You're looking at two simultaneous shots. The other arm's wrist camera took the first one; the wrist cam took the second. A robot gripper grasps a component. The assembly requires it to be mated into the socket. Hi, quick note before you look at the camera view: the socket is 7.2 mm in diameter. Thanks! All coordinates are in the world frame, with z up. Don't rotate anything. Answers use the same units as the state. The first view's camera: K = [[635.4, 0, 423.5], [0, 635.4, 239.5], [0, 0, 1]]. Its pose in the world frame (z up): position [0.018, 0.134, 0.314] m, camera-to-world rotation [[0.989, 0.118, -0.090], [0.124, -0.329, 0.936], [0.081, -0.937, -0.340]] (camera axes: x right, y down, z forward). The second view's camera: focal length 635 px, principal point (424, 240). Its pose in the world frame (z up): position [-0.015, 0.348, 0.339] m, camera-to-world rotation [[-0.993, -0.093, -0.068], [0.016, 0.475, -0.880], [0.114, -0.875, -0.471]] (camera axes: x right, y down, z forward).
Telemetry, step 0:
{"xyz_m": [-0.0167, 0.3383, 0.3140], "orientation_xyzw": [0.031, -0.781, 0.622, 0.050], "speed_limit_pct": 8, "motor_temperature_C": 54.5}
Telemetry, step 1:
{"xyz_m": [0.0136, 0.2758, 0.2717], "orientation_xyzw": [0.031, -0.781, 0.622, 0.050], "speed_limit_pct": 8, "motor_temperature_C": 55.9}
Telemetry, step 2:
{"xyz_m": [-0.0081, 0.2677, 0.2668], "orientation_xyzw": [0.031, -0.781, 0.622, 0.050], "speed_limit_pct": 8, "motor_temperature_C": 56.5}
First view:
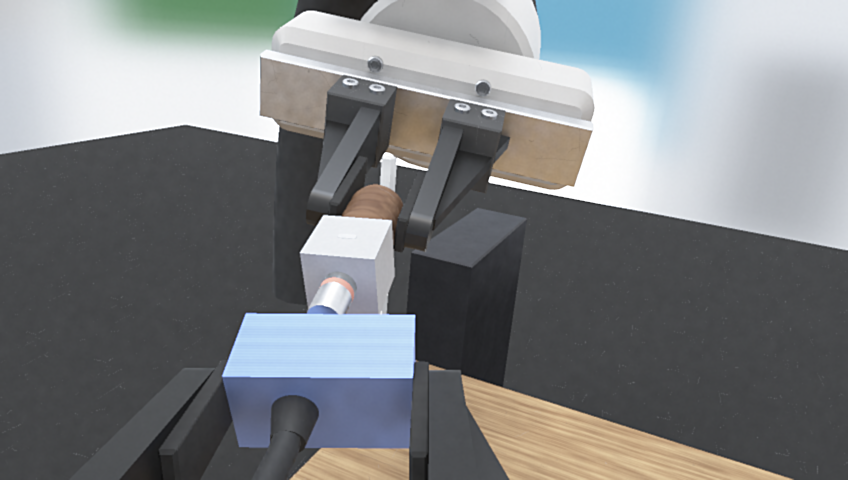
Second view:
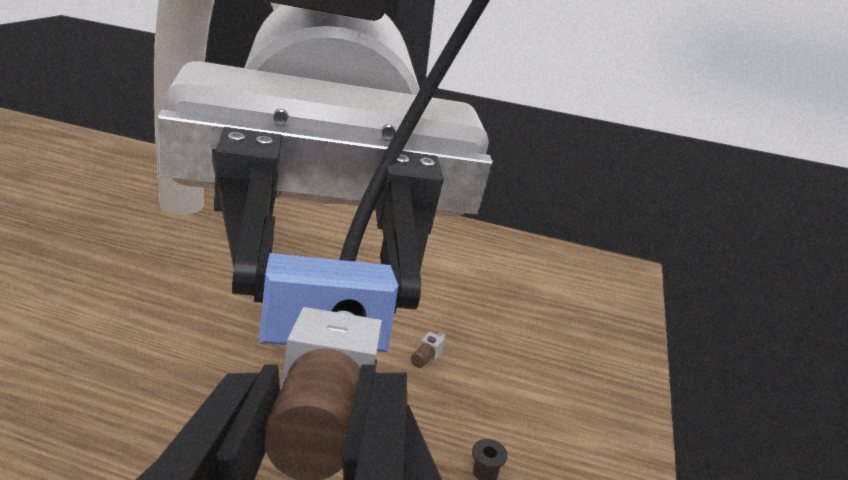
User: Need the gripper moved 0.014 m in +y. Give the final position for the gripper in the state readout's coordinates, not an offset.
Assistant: [-0.0081, 0.2817, 0.2668]
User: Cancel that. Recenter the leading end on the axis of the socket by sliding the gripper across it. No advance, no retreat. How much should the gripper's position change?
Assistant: [-0.0014, -0.0001, -0.0003]
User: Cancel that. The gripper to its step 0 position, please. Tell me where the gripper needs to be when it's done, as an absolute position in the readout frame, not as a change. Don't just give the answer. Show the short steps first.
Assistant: Now at [-0.0081, 0.2677, 0.2668]
Move by [-0.0086, 0.0706, 0.0472]
x: -0.0081 - 0.0086 = -0.0167
y: 0.2677 + 0.0706 = 0.3383
z: 0.2668 + 0.0472 = 0.3140
Answer: [-0.0167, 0.3383, 0.3140]
